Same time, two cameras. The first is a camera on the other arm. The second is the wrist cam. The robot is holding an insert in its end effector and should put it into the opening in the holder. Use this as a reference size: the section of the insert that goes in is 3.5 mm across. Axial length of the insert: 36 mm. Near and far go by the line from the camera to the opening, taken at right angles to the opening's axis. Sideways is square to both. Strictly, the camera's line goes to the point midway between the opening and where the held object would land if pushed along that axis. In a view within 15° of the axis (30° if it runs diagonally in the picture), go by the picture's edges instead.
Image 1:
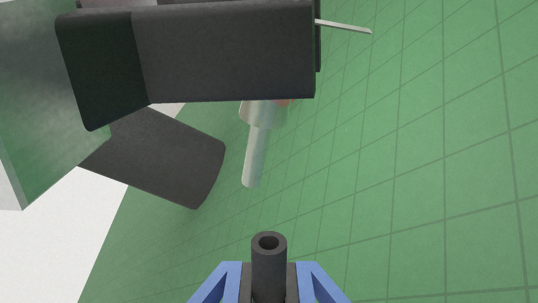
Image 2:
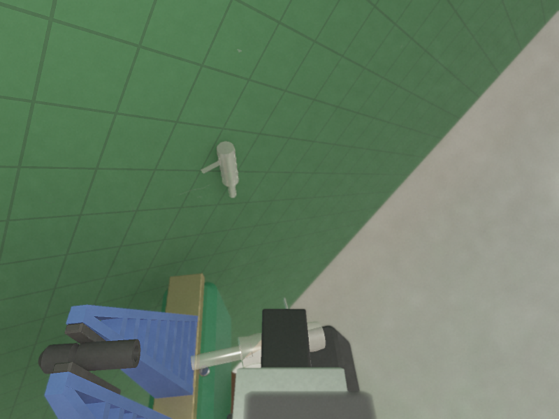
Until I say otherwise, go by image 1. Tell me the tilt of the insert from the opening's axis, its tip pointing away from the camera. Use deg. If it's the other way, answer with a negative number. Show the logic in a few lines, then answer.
If it were straight, the insert would be seen about 58° from end-on
It's seen about 54° from end-on
Its rear end leans 58 - 54 = 4° closer to the camera, so its tip points farther from the camera
=> 4
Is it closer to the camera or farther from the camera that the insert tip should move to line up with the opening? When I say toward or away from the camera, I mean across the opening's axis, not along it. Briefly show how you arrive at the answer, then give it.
Image 1: tip at [251, 182], opening at [268, 242]
Image 2: tip at [191, 363], opening at [136, 353]
Let g be the gap along the axis, d the offset away from image 1's camera, and s the offset to the right in image 1
s ≈ -3.1 mm
In image 1 it looks 10.2 mm out along the axis: 0.76 g + 0.65 d + 0.02 s = 10.2
In image 2 it looks 13.8 mm out along the axis: 0.95 g - 0.29 d + 0.09 s = 13.8
Solving: g = 14.5 mm, d = -1.1 mm
=> Farther
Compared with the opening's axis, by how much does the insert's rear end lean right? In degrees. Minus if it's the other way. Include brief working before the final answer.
Tip at [251, 182]
10 mm back along its center line: [260, 132]
If it were straight, that would be at [249, 130]
The difference has a component of 10.5 px right
At about 6.17 px/mm, that's 10.5 / 6.17 = 1.7 mm
Its rear end leans asin(1.7 / 10) = 10° that way, so its tip points left
=> 10
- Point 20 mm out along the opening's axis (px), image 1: [268, 150]
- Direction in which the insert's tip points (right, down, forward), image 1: [-0.17, 0.84, 0.52]
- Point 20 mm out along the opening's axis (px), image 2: [212, 348]
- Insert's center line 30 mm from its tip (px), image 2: [300, 339]
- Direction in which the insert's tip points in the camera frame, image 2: [-0.97, 0.13, -0.22]
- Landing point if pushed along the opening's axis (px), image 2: [135, 367]
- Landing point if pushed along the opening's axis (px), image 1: [252, 246]
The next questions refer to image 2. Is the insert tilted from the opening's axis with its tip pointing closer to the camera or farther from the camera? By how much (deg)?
Closer, 7°
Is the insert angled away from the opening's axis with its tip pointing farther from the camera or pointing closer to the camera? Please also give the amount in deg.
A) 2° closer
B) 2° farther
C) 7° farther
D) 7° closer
D
